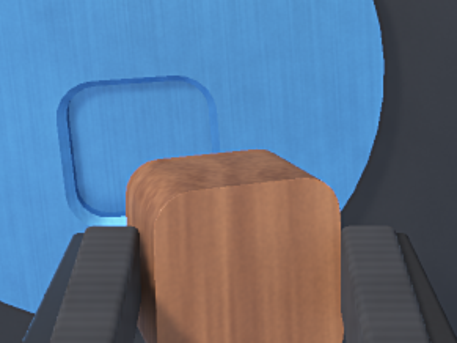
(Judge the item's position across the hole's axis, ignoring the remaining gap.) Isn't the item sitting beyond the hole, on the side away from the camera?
No

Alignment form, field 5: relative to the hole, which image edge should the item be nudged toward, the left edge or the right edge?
Left edge

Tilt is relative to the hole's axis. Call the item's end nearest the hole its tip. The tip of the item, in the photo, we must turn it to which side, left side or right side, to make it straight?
right

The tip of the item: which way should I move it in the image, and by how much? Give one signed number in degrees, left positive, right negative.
-15°

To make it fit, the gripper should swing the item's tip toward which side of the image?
Right

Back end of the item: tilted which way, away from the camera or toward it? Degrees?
Toward the camera, 16°

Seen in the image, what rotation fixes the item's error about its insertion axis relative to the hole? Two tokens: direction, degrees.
anticlockwise 4
